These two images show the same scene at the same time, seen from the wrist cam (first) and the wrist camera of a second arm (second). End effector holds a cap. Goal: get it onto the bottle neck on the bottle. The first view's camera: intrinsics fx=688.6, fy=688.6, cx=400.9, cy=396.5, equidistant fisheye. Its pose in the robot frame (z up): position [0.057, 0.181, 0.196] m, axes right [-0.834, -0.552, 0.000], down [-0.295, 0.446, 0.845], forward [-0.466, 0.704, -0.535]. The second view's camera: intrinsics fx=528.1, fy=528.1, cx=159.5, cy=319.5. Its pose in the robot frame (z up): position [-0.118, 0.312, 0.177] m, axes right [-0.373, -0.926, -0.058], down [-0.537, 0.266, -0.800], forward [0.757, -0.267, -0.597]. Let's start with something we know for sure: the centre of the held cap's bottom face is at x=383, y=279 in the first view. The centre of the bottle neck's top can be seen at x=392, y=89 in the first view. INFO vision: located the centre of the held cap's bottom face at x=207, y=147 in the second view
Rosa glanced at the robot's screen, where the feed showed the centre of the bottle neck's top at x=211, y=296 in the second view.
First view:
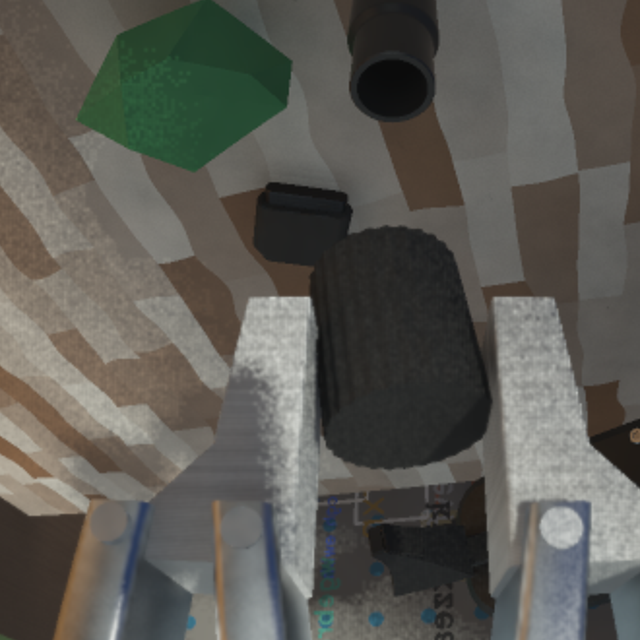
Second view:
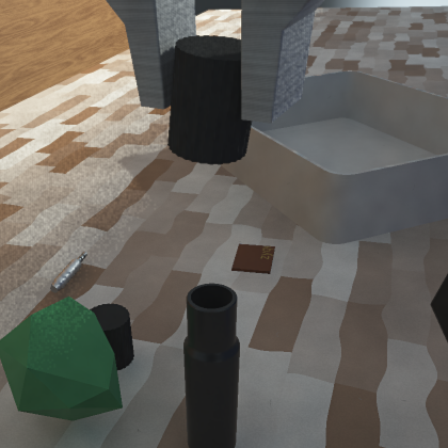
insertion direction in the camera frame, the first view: [0.00, -0.84, 0.54]
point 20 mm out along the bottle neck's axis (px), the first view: x=391, y=146

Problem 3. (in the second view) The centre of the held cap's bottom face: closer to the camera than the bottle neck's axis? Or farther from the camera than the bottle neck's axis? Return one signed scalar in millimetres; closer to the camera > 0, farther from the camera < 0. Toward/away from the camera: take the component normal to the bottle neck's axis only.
+0.5

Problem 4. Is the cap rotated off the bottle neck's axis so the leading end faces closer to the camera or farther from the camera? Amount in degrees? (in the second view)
farther, 4 degrees

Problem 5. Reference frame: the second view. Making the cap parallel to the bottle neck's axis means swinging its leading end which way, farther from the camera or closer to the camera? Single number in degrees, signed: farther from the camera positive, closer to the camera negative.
-4

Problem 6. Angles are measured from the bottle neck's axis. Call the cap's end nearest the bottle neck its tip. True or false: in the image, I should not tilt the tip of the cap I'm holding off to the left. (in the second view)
True
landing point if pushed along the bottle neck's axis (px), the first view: x=388, y=93
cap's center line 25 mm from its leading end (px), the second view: x=219, y=51
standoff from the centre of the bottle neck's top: 51.8 mm
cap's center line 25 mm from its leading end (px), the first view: x=409, y=422
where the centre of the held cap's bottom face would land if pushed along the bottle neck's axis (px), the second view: x=207, y=297
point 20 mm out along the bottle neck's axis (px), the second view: x=211, y=245

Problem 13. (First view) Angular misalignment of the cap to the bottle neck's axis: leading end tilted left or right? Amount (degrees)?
left, 9 degrees

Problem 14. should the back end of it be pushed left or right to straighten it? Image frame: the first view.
left
